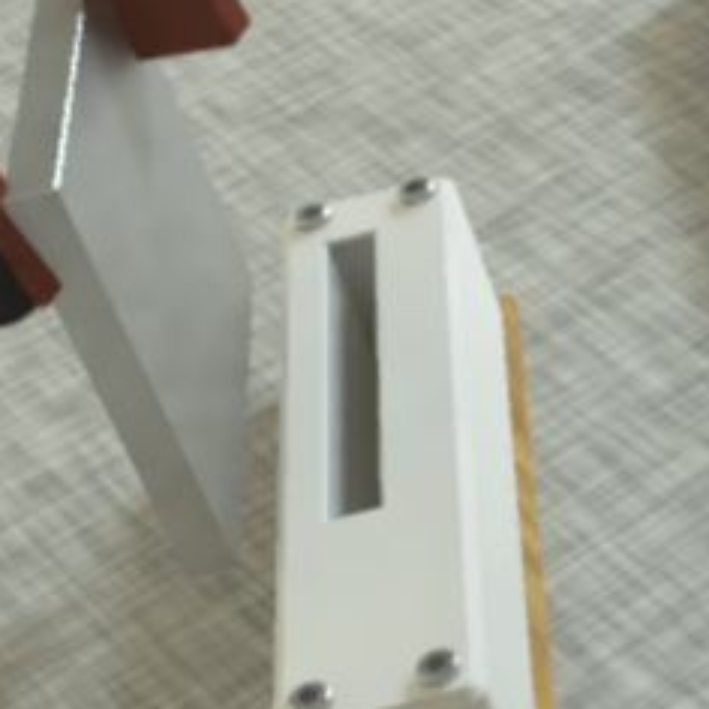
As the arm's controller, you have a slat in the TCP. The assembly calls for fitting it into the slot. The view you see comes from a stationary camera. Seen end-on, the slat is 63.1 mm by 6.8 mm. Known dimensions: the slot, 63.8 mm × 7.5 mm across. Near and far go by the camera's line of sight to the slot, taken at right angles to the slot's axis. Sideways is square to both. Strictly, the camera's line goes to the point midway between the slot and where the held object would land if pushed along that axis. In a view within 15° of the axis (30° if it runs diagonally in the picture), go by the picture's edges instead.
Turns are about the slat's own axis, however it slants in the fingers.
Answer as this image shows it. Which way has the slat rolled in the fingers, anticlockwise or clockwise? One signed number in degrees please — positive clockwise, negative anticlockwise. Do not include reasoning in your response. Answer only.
-23

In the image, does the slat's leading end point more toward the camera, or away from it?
Away
